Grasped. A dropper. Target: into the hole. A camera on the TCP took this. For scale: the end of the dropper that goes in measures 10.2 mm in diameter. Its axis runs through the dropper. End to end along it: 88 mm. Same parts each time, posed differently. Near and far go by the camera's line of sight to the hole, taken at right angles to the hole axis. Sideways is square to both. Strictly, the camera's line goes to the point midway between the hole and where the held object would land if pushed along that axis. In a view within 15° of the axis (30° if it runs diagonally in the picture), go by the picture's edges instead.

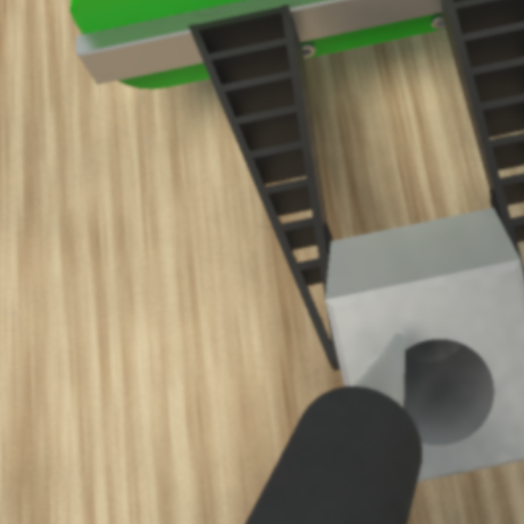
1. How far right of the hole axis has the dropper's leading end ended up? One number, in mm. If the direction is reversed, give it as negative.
-5.0
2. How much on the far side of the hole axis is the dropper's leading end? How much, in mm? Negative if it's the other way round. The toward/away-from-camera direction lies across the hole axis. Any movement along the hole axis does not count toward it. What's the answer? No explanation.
-13.6
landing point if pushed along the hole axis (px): (396, 316)

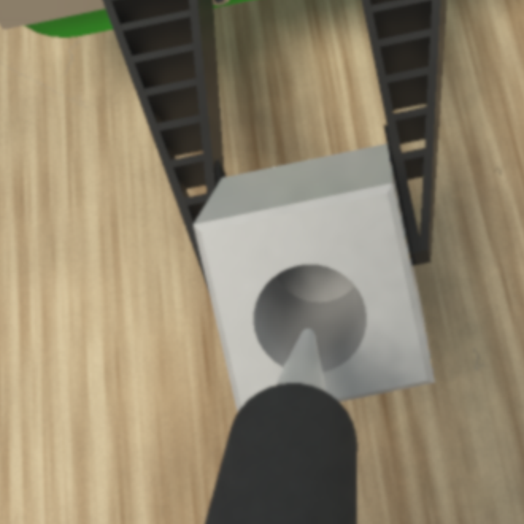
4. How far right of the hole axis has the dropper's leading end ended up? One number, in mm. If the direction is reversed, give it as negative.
0.0
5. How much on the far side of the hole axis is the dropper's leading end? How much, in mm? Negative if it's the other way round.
0.0
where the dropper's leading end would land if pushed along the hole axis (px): (310, 319)

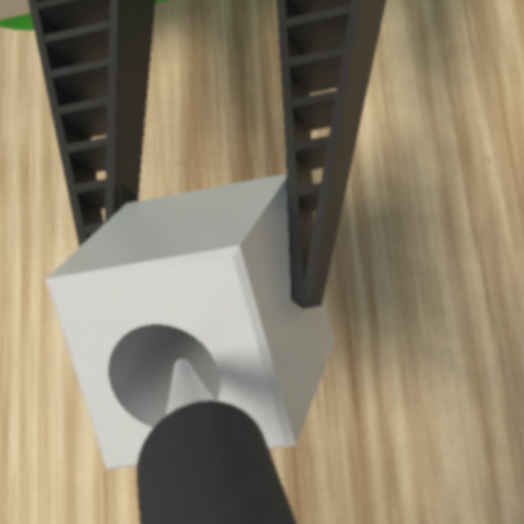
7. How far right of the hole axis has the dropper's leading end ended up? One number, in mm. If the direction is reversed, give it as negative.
1.2
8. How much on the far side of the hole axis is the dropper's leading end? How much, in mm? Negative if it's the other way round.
-5.2
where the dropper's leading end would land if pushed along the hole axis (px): (186, 357)

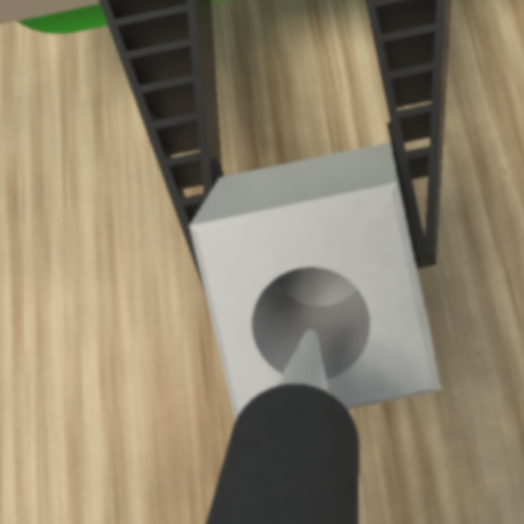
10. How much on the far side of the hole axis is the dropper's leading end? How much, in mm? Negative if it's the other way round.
1.8
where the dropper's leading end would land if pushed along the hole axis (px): (310, 335)

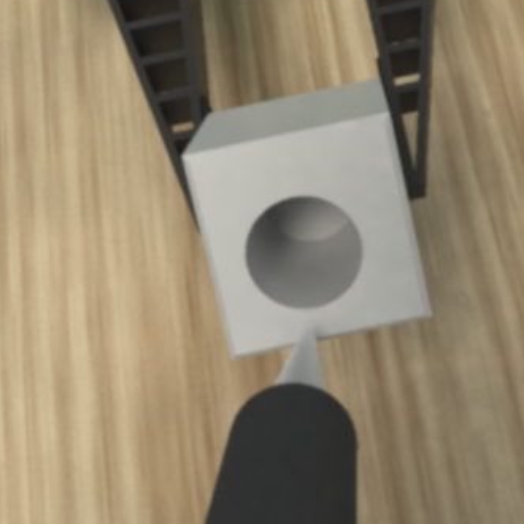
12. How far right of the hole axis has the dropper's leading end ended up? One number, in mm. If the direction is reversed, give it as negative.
1.5
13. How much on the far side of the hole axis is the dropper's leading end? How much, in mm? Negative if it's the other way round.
12.0
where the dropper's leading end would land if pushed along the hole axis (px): (308, 327)

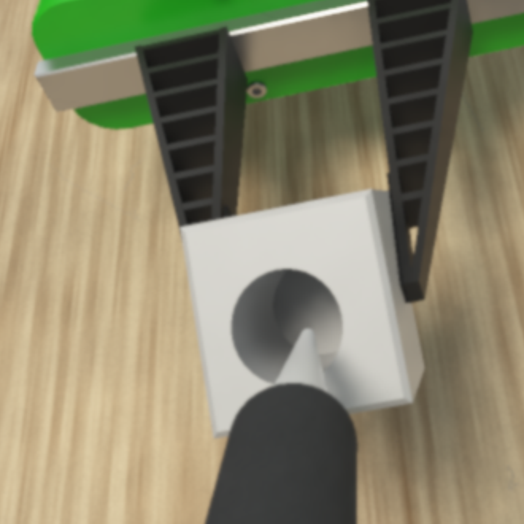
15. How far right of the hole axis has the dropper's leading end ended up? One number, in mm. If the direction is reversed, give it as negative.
4.4
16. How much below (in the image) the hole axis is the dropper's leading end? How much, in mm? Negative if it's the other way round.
0.5
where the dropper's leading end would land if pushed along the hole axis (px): (313, 330)

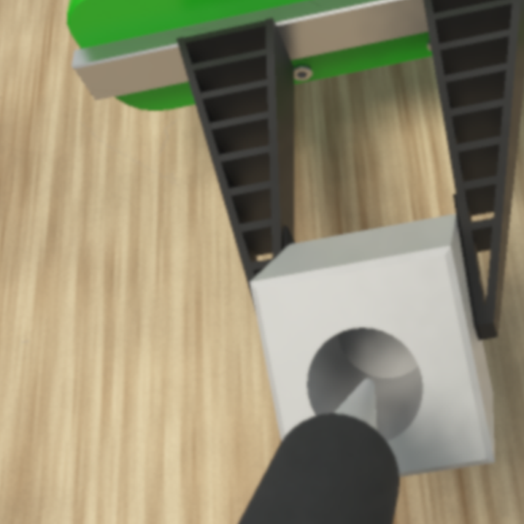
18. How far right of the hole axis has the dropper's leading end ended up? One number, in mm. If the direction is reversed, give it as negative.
0.5
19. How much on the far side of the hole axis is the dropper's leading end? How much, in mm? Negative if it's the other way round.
-0.9
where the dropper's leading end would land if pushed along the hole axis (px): (369, 381)

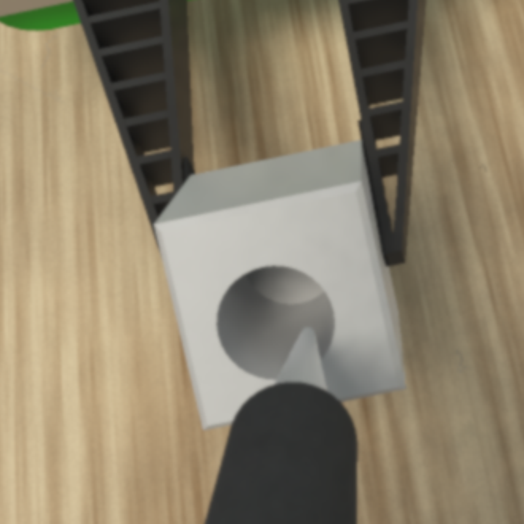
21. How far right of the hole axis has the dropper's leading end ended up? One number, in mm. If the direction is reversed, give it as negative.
5.1
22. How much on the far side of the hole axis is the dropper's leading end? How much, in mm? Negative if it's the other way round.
0.7
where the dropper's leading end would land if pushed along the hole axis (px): (308, 333)
